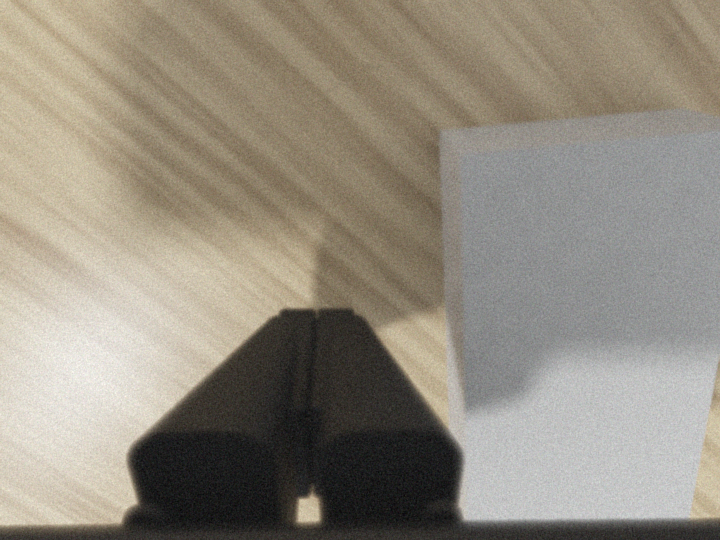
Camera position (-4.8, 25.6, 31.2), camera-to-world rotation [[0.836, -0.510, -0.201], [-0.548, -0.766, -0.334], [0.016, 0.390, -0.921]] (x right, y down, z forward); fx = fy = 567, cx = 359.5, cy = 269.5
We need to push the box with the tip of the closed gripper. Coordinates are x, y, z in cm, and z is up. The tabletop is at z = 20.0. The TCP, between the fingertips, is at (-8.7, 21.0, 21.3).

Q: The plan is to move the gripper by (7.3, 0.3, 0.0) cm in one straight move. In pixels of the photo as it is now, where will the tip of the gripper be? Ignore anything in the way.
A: (651, 133)

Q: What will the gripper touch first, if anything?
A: The box
